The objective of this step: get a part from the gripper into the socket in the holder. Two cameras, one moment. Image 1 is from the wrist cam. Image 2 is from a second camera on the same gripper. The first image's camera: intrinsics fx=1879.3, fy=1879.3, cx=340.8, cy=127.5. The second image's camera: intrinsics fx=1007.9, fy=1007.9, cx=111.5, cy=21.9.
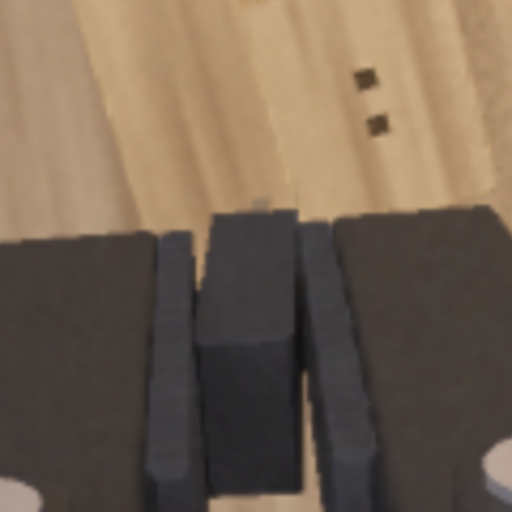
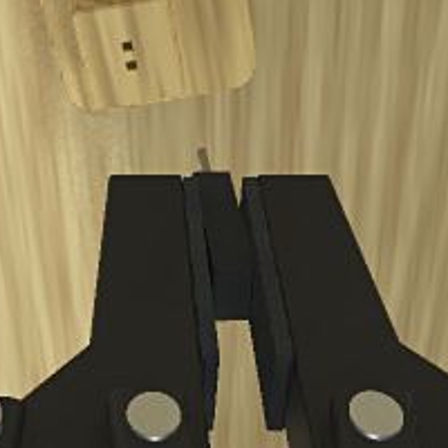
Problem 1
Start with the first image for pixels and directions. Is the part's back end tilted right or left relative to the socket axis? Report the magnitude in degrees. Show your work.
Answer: Tip at (263, 236)
20 mm back along its center line: (251, 386)
If it were straight, that would be at (278, 381)
The difference has a component of 27.7 px left
At about 21.51 px/mm, that's 27.7 / 21.51 = 1.3 mm
Its back end leans asin(1.3 / 20) = 4° that way, so its tip points right
So: 4° left

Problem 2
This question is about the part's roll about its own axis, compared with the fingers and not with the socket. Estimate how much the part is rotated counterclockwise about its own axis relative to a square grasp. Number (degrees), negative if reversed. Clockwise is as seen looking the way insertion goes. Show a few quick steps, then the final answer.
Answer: Across its tip, its midline runs from (254, 236) to (272, 235)
Square in the fingers, that would run from (254, 236) to (272, 235)
So it's rolled about 0°
So: 0

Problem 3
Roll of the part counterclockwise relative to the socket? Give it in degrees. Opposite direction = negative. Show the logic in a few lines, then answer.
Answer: Across its tip, its midline runs from (254, 236) to (272, 235)
Matched to the socket, that would run from (254, 238) to (272, 234)
So it's rolled about 12° clockwise
So: -12
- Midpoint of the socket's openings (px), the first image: (372, 103)
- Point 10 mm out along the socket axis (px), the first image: (386, 145)
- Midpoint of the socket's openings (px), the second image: (129, 56)
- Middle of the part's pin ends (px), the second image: (200, 162)
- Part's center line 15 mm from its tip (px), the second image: (219, 242)
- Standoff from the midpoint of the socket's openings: 25.6 mm
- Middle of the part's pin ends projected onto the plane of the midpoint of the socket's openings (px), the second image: (186, 56)
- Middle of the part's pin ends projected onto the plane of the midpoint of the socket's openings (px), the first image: (250, 112)
